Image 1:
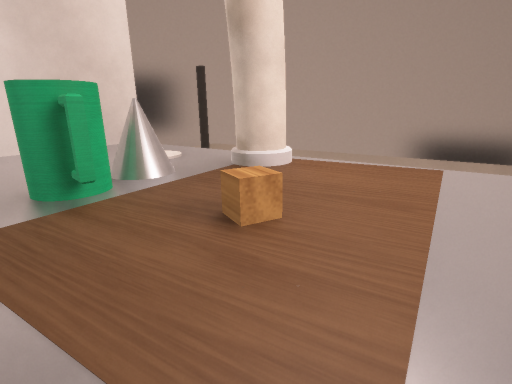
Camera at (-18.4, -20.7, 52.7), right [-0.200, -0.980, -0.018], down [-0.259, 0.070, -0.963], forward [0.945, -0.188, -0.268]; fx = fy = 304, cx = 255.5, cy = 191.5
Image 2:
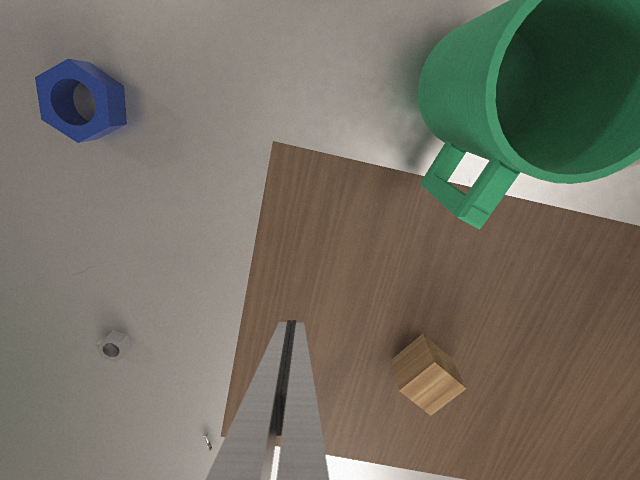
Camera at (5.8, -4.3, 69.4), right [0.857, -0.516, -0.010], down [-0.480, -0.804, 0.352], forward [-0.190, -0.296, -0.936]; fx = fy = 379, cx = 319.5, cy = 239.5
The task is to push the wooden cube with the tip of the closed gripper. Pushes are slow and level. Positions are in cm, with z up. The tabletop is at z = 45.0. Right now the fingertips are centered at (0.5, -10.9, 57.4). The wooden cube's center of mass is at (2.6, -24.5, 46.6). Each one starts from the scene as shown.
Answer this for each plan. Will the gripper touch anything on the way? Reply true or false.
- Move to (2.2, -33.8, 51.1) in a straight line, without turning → false
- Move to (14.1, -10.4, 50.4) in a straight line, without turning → true
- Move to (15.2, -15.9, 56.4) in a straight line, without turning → false
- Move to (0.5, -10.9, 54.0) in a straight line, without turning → false
